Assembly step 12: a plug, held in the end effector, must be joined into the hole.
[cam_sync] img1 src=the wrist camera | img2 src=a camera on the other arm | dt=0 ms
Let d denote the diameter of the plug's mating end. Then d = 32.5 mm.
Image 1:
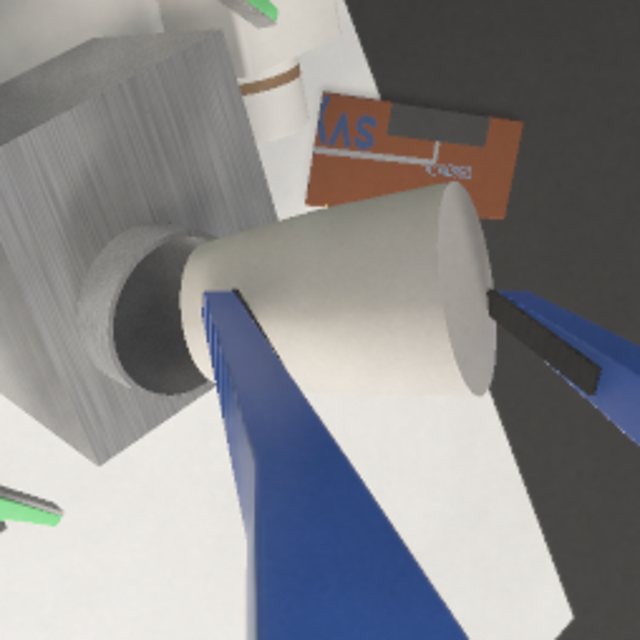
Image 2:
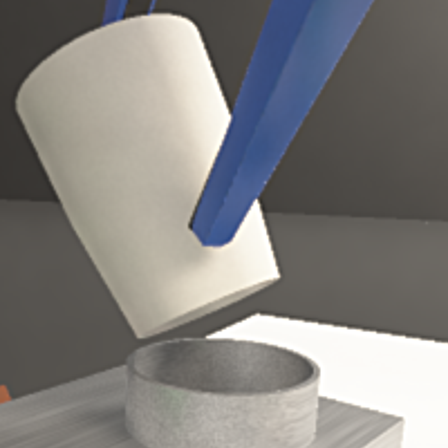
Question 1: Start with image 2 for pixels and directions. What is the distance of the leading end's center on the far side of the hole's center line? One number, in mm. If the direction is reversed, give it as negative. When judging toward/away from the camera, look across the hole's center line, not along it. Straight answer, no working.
-1.7
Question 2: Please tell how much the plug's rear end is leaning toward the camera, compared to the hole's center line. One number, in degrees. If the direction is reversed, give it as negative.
-16.3
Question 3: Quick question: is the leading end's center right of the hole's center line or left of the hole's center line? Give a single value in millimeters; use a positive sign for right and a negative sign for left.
-3.0
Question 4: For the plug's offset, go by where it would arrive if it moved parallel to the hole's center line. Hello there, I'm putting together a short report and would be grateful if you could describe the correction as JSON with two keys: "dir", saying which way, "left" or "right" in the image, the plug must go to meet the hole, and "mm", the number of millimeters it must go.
{"dir": "right", "mm": 3.0}
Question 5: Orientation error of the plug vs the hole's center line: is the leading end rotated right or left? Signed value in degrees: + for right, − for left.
25.8
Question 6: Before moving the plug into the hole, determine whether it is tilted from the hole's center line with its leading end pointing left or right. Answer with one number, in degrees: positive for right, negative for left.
25.8
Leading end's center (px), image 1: [215, 312]
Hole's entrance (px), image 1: [182, 317]
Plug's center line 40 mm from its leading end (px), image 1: [438, 290]
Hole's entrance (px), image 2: [222, 363]
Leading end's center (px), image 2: [208, 308]
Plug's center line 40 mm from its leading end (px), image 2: [119, 100]
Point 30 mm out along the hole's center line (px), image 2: [231, 194]
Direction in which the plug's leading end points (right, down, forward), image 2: [0.39, 0.92, -0.01]
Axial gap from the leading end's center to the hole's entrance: 10.4 mm
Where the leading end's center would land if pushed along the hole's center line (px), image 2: [206, 365]
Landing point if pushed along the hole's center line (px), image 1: [183, 300]
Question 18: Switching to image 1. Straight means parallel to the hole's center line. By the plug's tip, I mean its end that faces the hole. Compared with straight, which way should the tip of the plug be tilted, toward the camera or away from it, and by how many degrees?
Away from the camera, 19.3°
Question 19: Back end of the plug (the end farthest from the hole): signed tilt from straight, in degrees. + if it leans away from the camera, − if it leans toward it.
19.3°
